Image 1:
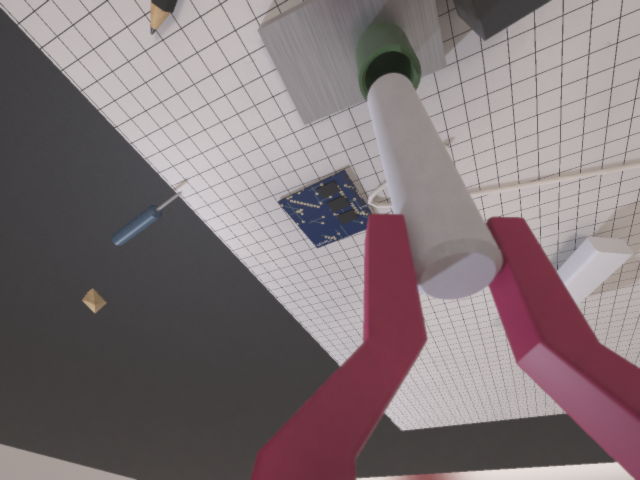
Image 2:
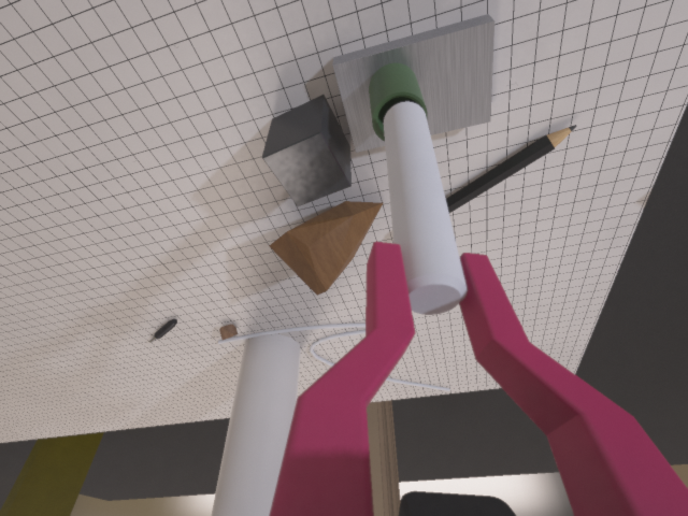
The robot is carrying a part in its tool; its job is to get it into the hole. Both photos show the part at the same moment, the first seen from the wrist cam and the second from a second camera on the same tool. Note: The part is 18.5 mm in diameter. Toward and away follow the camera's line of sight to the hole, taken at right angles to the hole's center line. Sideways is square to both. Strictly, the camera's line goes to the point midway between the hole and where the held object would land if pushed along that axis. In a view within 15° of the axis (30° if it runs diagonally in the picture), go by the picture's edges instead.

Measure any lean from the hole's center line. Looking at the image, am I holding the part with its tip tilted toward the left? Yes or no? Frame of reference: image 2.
No
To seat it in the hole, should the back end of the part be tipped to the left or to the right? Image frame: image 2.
right
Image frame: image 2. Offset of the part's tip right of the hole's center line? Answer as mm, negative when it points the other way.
2
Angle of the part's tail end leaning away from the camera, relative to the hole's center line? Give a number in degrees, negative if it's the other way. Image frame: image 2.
1
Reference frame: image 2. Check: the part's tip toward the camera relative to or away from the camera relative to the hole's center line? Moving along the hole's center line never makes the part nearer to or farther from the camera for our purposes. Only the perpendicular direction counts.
toward
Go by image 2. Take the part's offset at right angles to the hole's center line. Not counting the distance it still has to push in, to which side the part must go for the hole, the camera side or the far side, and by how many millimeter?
To the far side, 3 mm.
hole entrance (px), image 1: (389, 78)
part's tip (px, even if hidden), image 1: (389, 95)
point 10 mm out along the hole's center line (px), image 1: (392, 88)
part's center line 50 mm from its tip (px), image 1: (413, 160)
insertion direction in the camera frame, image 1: [0.03, -0.71, 0.70]
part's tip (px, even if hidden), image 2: (404, 120)
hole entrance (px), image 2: (399, 119)
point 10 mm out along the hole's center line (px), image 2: (401, 130)
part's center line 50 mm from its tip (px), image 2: (415, 192)
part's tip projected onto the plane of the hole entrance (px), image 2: (402, 111)
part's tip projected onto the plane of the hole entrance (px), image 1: (387, 88)
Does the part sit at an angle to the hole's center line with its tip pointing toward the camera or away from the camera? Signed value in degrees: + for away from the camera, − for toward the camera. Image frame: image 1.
1
